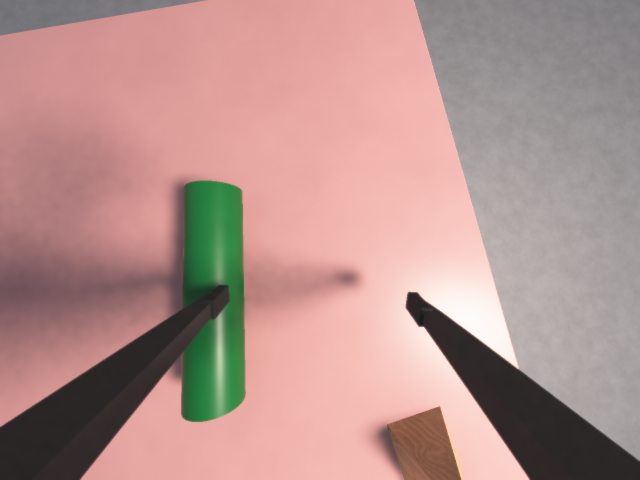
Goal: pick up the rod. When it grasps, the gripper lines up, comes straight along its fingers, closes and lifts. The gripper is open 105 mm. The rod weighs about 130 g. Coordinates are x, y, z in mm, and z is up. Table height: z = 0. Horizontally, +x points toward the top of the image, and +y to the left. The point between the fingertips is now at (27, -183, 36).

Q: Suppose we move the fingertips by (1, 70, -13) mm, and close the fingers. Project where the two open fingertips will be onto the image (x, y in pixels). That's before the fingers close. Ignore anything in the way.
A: (131, 288) and (291, 294)

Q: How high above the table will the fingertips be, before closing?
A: 23 mm

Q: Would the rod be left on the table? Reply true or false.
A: false

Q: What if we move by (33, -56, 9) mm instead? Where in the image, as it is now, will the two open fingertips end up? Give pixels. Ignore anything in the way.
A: (323, 236) and (507, 243)

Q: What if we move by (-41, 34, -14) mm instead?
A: (182, 356) and (346, 362)

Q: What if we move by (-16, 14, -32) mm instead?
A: (227, 310) and (369, 315)

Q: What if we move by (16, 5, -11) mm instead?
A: (230, 265) and (391, 271)

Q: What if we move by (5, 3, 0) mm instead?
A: (224, 285) and (399, 291)

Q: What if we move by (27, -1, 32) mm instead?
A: (205, 242) and (432, 250)

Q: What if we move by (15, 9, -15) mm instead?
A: (226, 267) and (382, 273)
